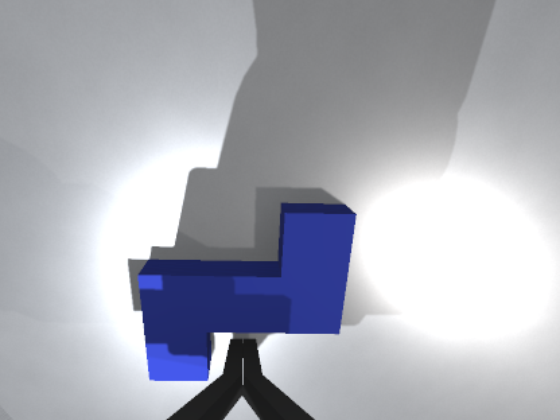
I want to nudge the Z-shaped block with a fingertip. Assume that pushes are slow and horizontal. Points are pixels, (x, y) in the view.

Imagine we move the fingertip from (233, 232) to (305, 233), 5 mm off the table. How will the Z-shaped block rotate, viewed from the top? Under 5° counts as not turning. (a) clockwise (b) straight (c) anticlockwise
a
